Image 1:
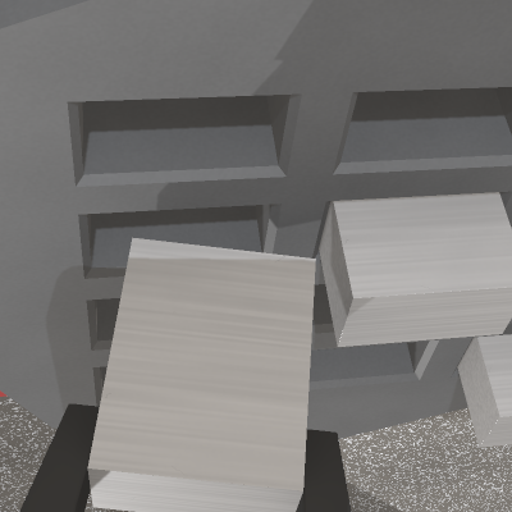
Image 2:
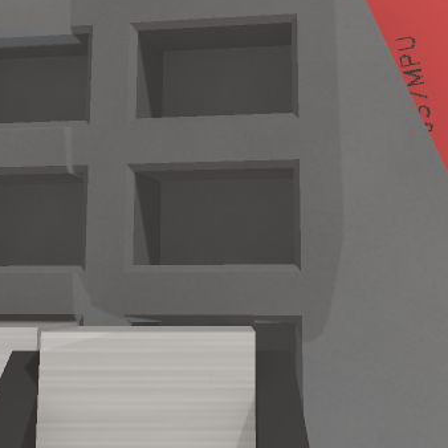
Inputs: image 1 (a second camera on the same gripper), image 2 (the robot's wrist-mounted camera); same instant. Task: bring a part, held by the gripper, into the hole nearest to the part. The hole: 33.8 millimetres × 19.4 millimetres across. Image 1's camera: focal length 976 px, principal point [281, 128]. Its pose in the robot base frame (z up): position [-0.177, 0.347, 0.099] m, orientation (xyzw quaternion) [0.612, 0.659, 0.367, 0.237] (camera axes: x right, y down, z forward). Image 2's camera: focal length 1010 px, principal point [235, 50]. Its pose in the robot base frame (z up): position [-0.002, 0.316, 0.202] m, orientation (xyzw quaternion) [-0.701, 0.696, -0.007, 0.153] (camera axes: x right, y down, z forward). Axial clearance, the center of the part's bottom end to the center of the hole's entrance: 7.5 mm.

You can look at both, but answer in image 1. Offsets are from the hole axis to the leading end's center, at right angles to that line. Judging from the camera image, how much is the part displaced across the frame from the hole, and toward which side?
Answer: 7.1 mm toward the right
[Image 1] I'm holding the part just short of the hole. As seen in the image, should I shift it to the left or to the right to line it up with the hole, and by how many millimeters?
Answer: To the left, 7.1 mm
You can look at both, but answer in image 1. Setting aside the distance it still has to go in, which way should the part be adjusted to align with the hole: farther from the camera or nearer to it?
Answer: Nearer
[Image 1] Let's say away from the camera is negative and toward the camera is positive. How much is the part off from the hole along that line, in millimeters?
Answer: -0.6 mm
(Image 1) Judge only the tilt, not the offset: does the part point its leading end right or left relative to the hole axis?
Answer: right
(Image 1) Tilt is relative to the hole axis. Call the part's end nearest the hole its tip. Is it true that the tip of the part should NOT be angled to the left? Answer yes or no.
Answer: no
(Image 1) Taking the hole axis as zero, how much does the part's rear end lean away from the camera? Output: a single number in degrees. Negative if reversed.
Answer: 0
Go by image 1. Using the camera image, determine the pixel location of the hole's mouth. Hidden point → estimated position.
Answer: [180, 242]
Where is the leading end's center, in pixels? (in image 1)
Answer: [221, 274]
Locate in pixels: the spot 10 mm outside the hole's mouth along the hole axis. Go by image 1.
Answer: [184, 288]
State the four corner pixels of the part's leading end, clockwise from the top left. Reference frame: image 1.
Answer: [132, 237], [315, 258], [303, 308], [133, 288]
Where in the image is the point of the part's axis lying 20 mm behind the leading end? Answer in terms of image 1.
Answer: [209, 374]
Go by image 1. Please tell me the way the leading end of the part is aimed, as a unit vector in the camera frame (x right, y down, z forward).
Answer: [0.07, -0.78, 0.63]
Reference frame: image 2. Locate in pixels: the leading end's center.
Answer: [165, 376]
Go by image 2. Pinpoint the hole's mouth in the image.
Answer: [210, 373]
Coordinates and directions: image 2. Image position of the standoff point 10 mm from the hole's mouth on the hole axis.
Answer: [198, 377]
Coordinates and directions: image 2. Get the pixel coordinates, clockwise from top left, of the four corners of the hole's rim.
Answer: [129, 322], [294, 323], [296, 427], [127, 423]
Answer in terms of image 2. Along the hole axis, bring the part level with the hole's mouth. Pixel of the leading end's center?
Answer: [175, 373]
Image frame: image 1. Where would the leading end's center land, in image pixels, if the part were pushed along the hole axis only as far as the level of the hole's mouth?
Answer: [217, 240]
